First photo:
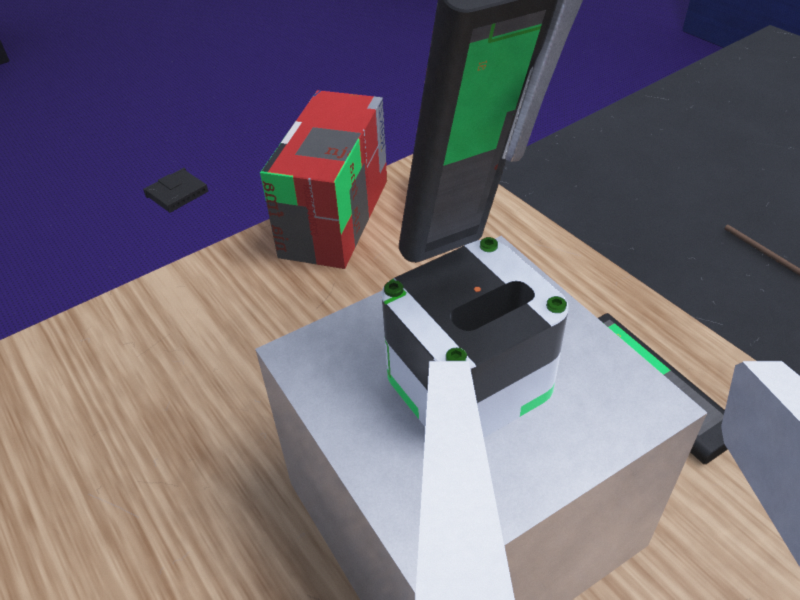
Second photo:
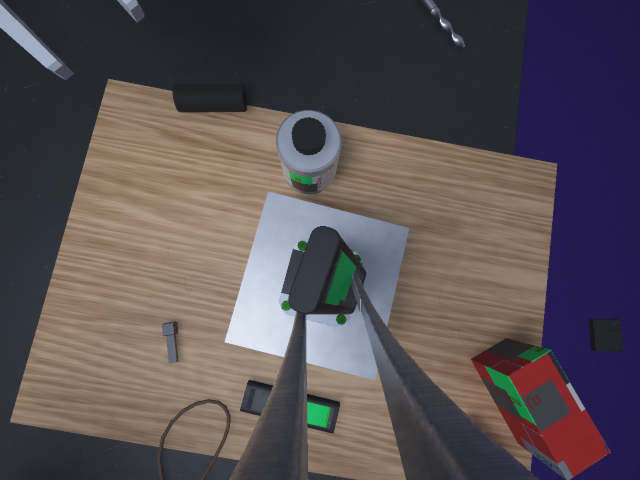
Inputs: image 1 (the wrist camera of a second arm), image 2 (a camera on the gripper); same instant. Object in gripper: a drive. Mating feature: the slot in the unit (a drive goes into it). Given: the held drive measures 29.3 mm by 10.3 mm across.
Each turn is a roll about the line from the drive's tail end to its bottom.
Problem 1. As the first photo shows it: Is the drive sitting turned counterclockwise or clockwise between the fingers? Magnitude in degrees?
Clockwise, 23°
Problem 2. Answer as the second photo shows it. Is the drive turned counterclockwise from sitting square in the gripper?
No
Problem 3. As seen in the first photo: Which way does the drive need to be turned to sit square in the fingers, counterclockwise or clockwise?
Counterclockwise
